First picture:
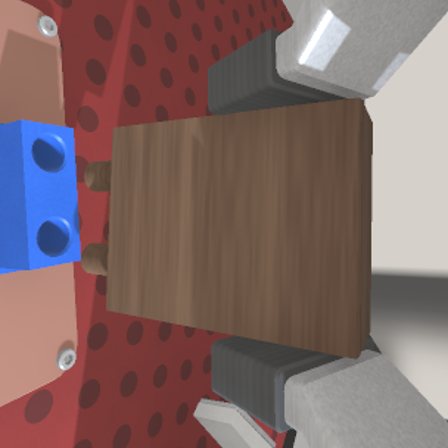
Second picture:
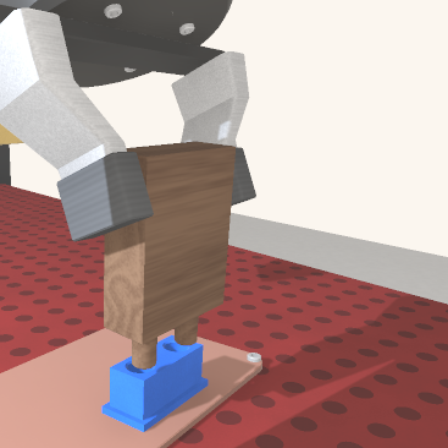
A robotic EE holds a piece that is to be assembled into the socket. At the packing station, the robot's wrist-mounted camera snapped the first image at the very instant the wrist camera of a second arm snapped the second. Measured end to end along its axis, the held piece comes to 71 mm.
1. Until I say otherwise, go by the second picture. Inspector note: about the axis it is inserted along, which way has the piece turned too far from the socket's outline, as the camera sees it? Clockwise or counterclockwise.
clockwise
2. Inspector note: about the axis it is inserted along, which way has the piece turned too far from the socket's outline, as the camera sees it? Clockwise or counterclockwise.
clockwise
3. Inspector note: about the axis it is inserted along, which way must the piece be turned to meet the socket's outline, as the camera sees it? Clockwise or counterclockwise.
counterclockwise
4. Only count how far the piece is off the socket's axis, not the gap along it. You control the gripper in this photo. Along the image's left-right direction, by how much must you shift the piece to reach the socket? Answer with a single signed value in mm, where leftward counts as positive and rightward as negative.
+2.4 mm
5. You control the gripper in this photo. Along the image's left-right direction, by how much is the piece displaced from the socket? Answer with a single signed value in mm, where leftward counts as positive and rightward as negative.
-2.4 mm
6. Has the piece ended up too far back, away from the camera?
No
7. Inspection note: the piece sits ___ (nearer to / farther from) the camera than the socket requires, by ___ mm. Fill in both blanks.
Nearer to, 10.0 mm
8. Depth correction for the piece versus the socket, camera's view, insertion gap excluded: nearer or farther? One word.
farther
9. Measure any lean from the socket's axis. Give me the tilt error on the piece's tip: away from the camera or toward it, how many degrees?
Away from the camera, 4°
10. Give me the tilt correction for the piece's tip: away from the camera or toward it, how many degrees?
Toward the camera, 4°
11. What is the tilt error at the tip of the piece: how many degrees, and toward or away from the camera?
4° away from the camera
